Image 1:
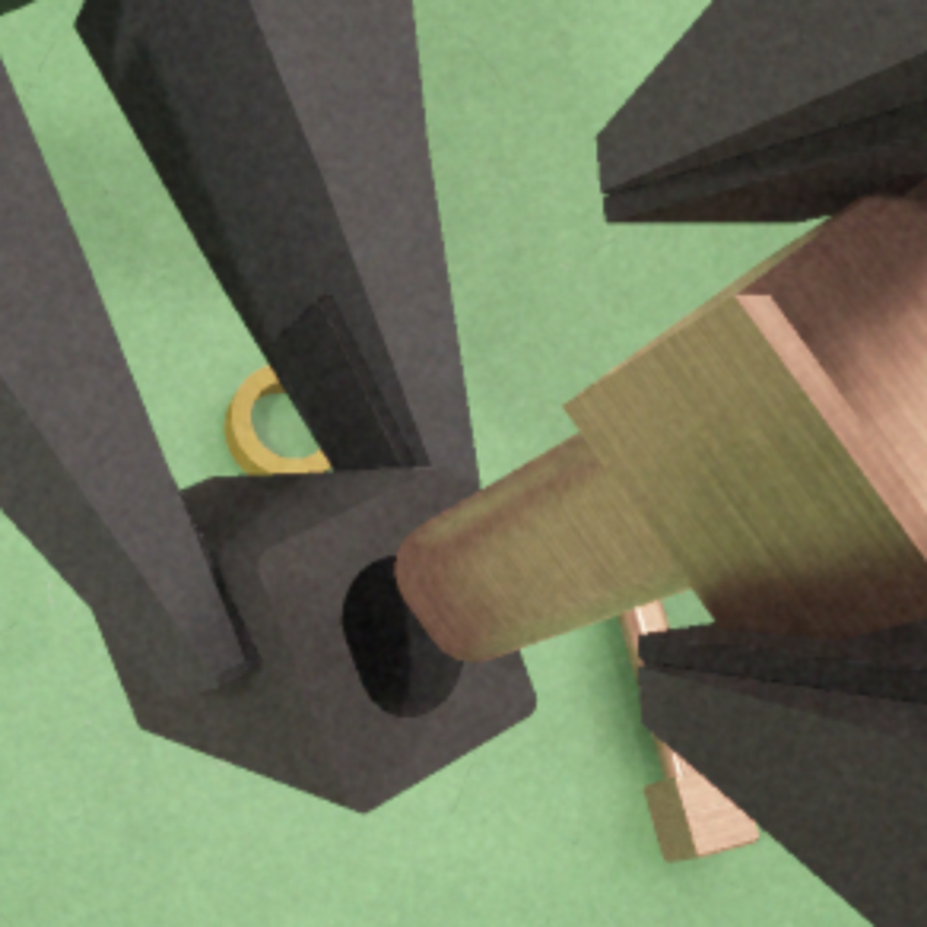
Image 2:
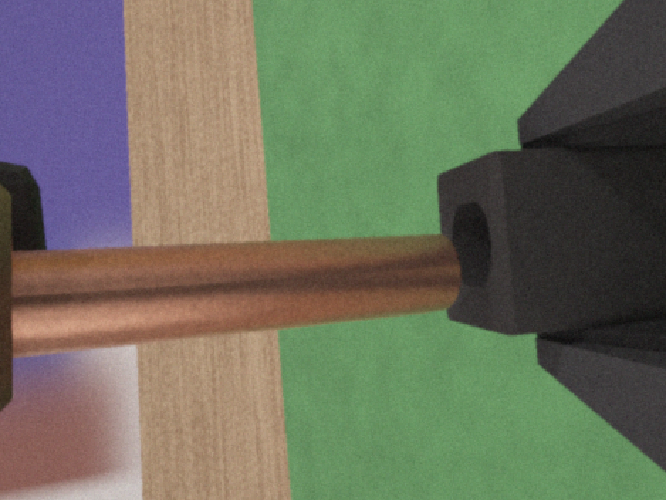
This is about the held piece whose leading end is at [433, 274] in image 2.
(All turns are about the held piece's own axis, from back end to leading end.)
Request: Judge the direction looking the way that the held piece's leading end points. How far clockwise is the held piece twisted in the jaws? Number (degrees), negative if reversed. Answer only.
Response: -28
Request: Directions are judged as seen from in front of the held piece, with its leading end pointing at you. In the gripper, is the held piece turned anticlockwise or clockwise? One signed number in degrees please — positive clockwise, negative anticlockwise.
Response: 28
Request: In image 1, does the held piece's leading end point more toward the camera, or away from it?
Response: away
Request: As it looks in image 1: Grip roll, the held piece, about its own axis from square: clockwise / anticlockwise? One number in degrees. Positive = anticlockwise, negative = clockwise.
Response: 28
